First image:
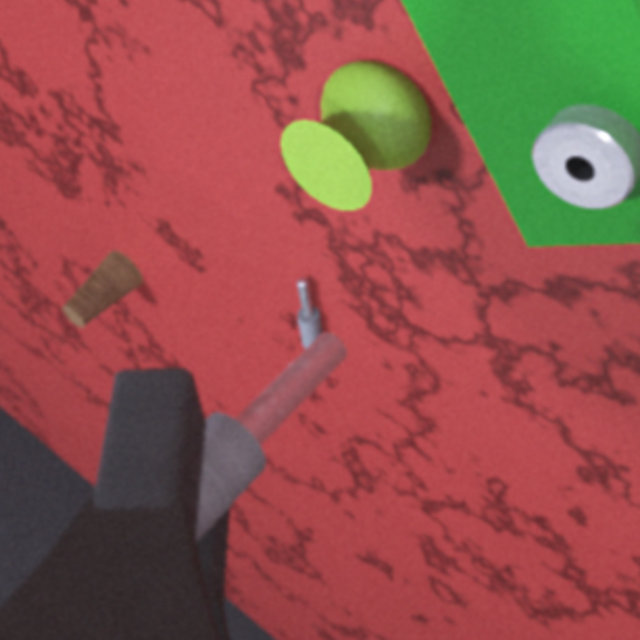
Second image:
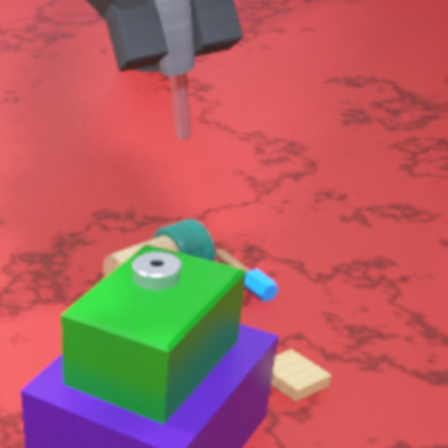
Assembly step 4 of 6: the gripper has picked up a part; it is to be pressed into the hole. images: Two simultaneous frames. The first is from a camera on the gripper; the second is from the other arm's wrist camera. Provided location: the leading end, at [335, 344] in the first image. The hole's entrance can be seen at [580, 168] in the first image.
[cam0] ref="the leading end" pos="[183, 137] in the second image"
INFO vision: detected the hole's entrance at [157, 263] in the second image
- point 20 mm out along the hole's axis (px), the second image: [159, 200]
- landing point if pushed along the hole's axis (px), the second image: [175, 280]
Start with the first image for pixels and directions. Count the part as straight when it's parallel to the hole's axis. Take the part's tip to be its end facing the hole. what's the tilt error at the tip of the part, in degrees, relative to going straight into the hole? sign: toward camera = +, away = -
-9°
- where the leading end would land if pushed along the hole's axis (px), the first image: [507, 140]
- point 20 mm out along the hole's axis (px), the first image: [508, 263]
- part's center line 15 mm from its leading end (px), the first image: [254, 425]
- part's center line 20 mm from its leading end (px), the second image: [176, 60]
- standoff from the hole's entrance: 42 mm
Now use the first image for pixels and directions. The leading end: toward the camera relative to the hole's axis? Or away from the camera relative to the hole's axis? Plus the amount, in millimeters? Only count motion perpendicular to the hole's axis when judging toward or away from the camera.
4 mm away
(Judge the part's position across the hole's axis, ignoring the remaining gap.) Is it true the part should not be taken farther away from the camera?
Yes
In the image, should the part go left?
No
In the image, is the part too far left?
Yes
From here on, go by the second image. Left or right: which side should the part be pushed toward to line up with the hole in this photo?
left
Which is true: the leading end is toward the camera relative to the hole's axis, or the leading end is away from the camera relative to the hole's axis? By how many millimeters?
9 mm toward
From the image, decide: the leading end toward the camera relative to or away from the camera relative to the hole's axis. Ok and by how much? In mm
9 mm toward
